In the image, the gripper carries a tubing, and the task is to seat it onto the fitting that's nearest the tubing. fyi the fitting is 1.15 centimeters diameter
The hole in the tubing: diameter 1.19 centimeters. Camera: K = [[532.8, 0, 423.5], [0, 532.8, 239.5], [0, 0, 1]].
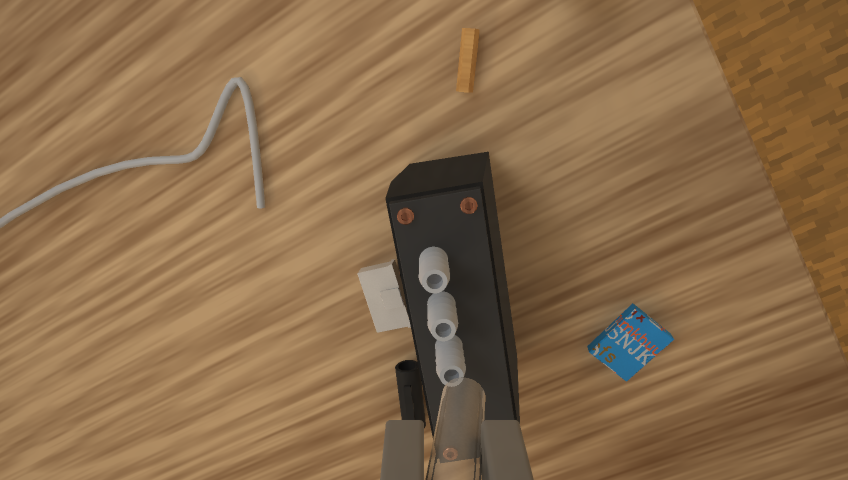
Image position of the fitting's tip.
[451, 376]
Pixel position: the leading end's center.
[463, 396]
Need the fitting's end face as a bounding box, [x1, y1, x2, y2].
[439, 365, 463, 386]
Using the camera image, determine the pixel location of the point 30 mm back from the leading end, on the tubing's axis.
[456, 453]
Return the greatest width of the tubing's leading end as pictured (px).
43 px
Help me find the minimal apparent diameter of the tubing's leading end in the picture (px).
37 px
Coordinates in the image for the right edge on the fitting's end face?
[463, 374]
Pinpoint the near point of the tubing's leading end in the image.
[461, 376]
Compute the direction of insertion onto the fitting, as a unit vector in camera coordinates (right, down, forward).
[0.00, -0.28, 0.96]
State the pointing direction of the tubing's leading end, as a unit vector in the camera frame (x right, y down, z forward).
[0.14, -0.29, 0.95]
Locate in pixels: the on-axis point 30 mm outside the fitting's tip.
[456, 425]
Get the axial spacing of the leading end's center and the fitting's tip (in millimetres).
14 mm
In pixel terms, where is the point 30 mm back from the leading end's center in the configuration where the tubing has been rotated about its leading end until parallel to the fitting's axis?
[471, 453]
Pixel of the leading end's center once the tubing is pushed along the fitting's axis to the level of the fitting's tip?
[461, 374]
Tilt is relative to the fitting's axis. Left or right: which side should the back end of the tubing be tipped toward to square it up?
Right
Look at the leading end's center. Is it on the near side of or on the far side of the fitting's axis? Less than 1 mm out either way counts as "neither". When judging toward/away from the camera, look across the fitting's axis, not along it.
neither
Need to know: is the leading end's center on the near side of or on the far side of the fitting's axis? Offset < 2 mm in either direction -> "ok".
ok
